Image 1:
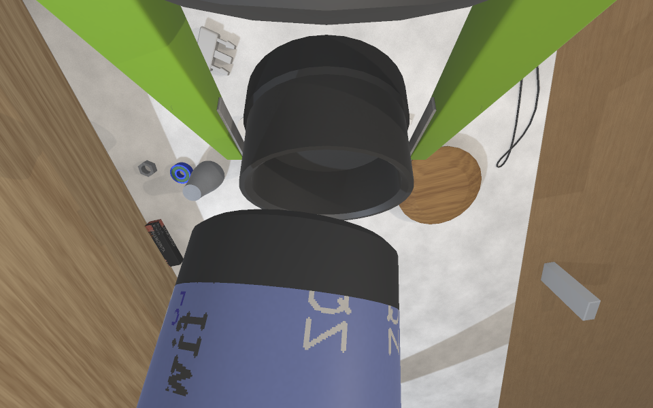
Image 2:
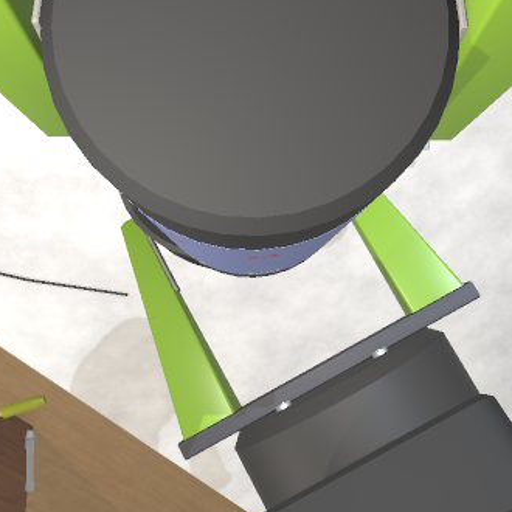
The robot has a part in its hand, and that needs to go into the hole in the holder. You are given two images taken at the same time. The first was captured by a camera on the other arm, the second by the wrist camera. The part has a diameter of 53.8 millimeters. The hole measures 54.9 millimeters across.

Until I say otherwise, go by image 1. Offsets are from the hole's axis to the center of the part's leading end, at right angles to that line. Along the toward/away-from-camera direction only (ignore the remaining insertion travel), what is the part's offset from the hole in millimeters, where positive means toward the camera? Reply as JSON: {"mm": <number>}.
{"mm": 17.8}
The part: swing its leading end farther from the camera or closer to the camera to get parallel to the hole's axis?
closer
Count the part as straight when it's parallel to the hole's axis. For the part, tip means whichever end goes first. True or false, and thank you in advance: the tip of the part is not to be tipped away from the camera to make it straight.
True
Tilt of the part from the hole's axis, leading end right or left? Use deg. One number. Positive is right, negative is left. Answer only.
+5
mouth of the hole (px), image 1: [326, 194]
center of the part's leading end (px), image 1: [297, 246]
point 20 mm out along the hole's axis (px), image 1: [326, 247]
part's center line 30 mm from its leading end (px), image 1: [280, 371]
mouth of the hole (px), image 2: [209, 161]
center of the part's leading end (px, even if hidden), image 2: [250, 182]
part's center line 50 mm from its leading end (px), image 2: [250, 131]
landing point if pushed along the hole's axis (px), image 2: [258, 197]
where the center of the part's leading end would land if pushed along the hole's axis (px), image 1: [301, 169]
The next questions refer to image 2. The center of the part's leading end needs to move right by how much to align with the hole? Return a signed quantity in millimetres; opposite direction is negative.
-15.8
